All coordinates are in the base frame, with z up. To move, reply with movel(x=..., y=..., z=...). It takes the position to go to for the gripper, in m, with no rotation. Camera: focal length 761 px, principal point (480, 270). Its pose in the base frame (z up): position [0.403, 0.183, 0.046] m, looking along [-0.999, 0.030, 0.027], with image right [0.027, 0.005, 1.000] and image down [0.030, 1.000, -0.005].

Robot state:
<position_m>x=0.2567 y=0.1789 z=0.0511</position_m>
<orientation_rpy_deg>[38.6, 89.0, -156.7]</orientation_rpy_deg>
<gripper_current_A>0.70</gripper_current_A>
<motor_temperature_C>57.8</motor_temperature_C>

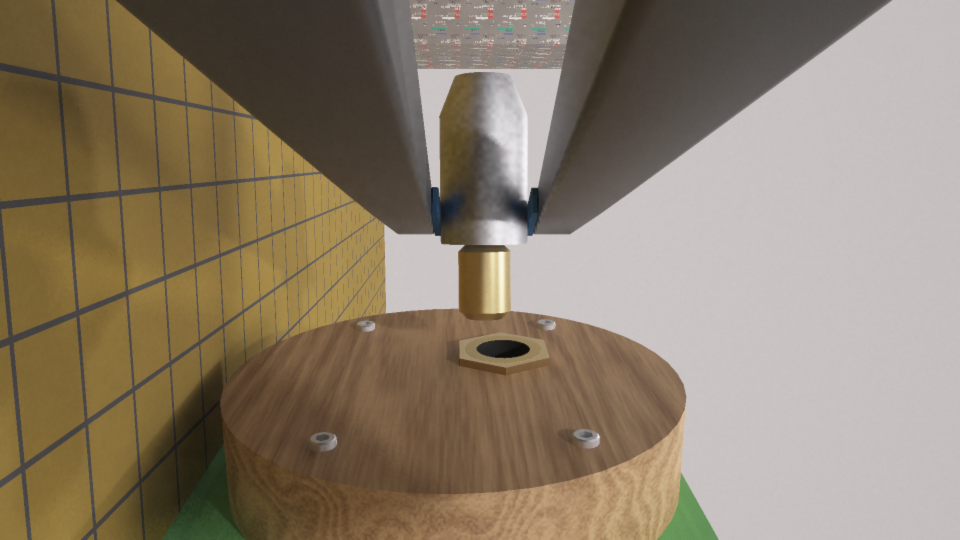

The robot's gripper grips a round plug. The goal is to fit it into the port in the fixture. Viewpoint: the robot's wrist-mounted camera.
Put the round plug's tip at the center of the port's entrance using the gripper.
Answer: movel(x=0.2523, y=0.1853, z=0.0547)
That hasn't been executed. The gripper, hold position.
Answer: movel(x=0.2567, y=0.1789, z=0.0511)
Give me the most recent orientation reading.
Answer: [38.6, 89.0, -156.7]
